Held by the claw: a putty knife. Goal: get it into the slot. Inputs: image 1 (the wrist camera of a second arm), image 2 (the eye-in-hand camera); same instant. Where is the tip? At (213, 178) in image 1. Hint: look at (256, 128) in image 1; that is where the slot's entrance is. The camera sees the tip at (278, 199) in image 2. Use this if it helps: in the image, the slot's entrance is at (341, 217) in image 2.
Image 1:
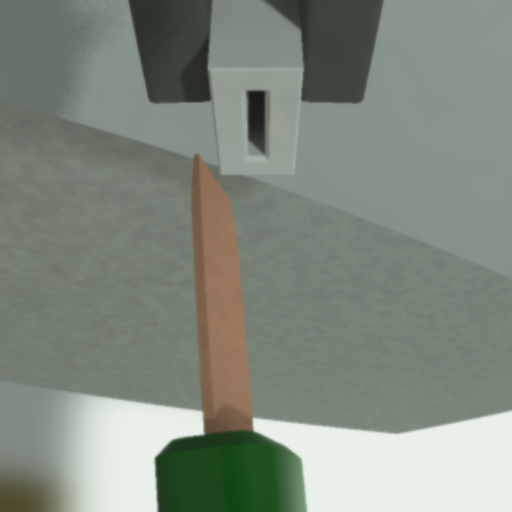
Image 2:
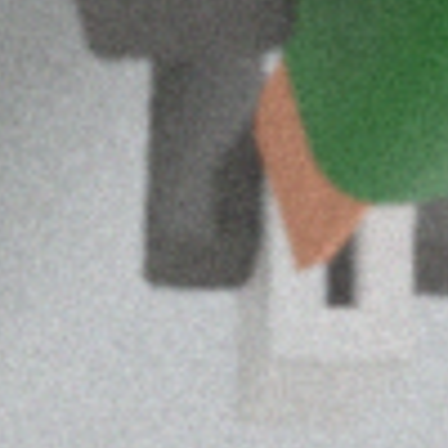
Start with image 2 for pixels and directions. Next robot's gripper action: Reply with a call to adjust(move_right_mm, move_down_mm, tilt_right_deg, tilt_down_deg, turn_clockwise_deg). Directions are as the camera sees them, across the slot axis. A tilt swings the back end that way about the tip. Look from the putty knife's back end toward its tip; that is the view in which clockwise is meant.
adjust(6.7, -0.6, -5, 2, 17)
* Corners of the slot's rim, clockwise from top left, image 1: (246, 93), (265, 93), (264, 159), (248, 159)
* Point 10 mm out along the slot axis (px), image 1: (256, 179)
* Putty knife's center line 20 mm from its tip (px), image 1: (220, 295)
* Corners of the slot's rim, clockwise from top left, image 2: (328, 129), (358, 130), (356, 308), (325, 307)
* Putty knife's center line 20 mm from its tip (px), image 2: (321, 134)
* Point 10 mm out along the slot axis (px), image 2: (354, 193)
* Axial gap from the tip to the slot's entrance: 9 mm
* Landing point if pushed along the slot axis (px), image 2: (270, 222)
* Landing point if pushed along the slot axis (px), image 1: (215, 131)
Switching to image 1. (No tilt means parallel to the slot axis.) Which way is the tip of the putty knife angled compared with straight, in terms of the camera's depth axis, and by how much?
Away from the camera, 2°
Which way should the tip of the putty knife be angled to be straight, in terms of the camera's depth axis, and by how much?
Toward the camera, 2°
